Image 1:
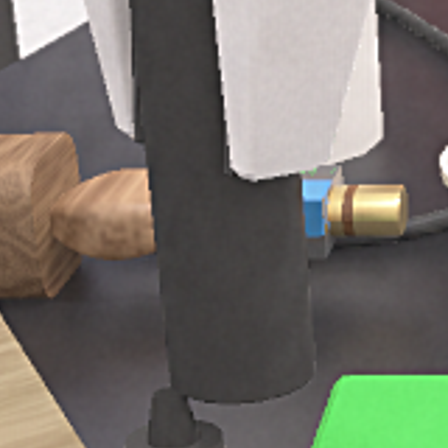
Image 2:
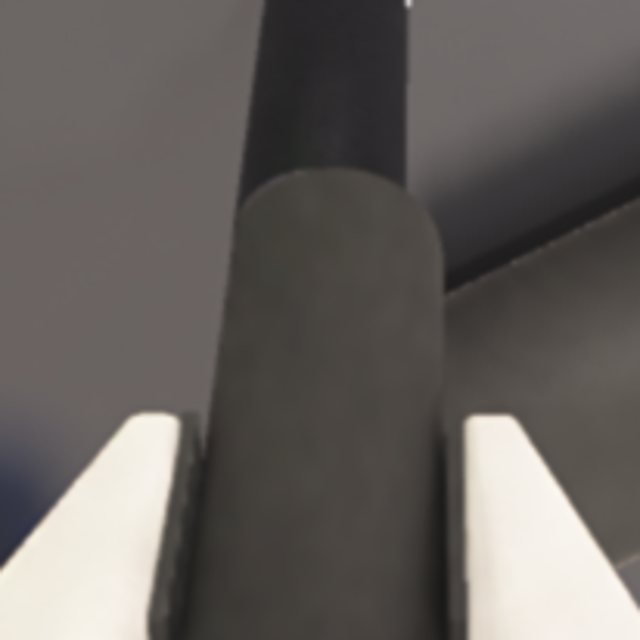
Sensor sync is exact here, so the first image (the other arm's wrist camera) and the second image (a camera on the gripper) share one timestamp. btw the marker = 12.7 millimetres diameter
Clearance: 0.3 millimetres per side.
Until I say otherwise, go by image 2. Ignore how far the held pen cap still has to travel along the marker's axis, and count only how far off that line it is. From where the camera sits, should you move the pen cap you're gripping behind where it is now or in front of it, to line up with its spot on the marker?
Behind
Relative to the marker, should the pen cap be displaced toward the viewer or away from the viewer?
Away from the viewer
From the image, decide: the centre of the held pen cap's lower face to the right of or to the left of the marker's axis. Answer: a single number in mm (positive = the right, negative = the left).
2
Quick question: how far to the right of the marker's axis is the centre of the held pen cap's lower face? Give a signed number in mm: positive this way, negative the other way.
2
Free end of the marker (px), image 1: (168, 393)
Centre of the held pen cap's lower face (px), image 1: (243, 376)
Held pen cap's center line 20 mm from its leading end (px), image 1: (227, 211)
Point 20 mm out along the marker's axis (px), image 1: (150, 227)
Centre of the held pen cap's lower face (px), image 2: (336, 255)
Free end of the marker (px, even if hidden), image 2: (311, 343)
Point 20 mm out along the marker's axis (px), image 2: (299, 502)
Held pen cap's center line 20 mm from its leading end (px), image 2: (327, 409)
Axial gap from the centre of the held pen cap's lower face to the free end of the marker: 0 mm
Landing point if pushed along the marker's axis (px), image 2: (337, 254)
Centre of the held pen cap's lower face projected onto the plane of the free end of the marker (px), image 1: (243, 377)
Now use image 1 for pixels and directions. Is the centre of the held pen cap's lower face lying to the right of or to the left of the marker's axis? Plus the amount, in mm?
Right, 9 mm
